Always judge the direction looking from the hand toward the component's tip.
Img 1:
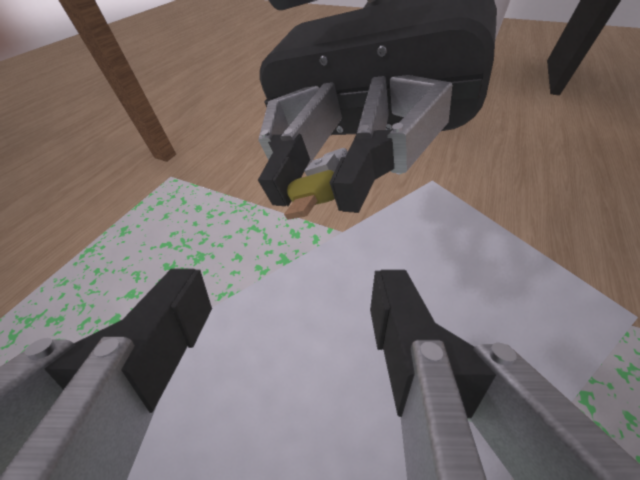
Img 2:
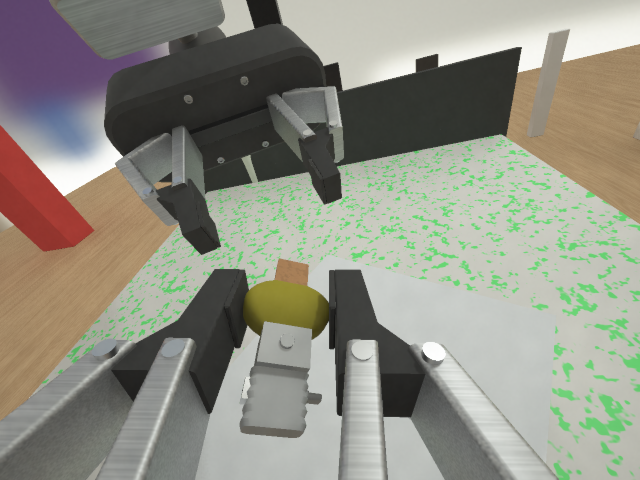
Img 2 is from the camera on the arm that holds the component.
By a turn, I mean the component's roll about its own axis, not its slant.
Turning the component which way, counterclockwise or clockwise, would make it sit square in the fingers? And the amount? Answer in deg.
17 degrees counterclockwise

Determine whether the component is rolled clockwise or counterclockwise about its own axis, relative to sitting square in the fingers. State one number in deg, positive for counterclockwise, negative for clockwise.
-17
